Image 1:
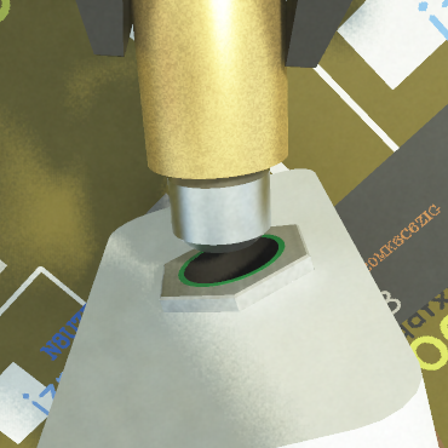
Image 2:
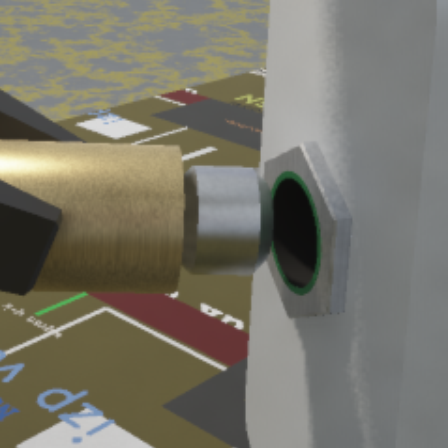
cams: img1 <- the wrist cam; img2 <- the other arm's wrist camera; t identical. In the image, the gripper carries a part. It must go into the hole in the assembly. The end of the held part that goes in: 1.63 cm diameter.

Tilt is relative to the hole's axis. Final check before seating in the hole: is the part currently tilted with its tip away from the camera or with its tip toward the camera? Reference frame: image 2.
It is tilted with its tip 11.9° toward the camera.

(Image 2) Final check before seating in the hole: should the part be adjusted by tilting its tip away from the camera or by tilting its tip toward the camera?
It should be adjusted by tilting its tip 11.9° away from the camera.

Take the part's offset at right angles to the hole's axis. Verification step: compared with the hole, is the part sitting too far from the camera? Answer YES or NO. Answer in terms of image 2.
NO

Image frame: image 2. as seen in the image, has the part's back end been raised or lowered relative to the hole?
it's been raised.
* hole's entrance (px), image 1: (230, 259)
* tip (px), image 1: (222, 239)
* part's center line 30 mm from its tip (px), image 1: (210, 51)
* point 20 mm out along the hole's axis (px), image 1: (194, 150)
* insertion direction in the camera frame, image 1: [0.34, 0.86, 0.37]
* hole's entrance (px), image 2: (293, 232)
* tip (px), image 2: (266, 221)
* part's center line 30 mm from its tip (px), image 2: (69, 216)
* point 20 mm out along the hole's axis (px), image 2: (172, 245)
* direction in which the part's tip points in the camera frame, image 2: [0.99, 0.05, 0.11]
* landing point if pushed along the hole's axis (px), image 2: (294, 218)
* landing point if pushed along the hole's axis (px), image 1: (230, 264)

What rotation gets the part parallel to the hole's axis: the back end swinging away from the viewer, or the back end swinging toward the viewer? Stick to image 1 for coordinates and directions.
away

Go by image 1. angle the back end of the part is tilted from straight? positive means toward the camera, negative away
+2.7°

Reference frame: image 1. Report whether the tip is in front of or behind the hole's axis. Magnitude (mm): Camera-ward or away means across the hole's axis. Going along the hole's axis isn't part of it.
in front, 2.3 mm
